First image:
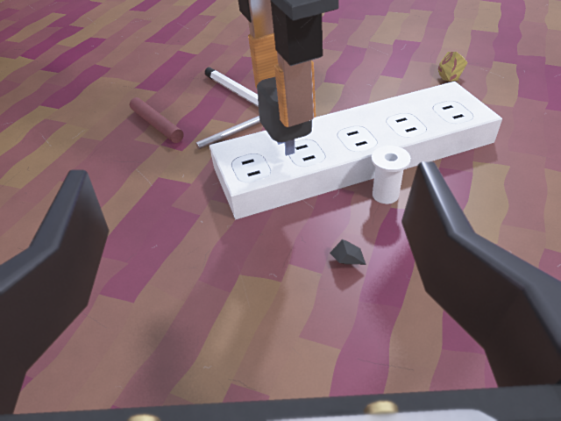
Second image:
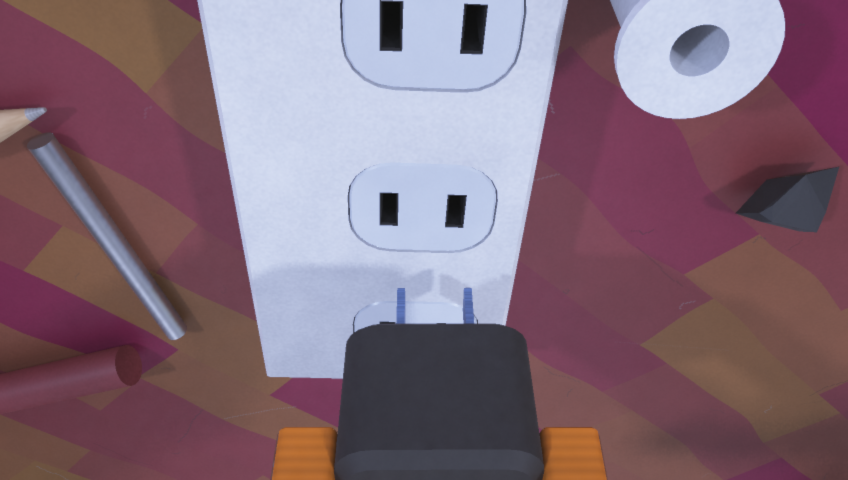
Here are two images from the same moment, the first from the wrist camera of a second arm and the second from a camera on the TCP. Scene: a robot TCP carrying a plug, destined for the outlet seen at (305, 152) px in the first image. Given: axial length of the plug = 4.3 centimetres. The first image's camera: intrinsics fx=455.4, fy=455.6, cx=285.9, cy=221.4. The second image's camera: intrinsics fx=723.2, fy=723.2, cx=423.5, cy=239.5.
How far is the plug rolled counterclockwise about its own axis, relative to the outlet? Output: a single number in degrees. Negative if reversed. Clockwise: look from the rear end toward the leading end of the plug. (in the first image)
2

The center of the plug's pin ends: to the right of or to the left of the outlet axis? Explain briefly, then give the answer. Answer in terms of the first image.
Leading end at (286, 148), outlet at (305, 152)
Gap along the axis ≈ 9.5 mm
Pushed straight in, it lands at (286, 160)
Its miss has a component of 18.8 px left
Scale that way ≈ 1.53 px/mm
Offset = 18.8 / 1.53 = 12.3 mm
=> left

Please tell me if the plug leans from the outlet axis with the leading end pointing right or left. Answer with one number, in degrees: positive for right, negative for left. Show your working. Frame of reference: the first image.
Leading end at (286, 148)
10 mm back along its center line: (285, 135)
If it were straight, that would be at (285, 135)
The difference has a component of 0.5 px right
At about 1.62 px/mm, that's 0.5 / 1.62 = 0.3 mm
Its rear end leans asin(0.3 / 10) = 2° that way, so its leading end points left
=> -2

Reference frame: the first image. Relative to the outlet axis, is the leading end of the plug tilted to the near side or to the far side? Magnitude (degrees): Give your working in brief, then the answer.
If it were straight, the plug would be seen about 53° from end-on
It's seen about 53° from end-on
Its rear end leans 53 - 53 = 0°
=> 0 degrees

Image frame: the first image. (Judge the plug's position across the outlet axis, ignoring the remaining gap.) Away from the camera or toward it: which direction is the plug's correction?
Away from the camera.

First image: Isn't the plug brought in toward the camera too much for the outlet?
Yes
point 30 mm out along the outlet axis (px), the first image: (304, 113)
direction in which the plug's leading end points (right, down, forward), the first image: [0.02, 0.70, 0.72]
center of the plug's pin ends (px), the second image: (434, 297)
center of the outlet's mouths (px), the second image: (422, 210)
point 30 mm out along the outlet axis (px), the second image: (422, 335)
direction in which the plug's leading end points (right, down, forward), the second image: [-0.01, -0.68, 0.74]
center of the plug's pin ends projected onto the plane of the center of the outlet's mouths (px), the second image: (433, 262)
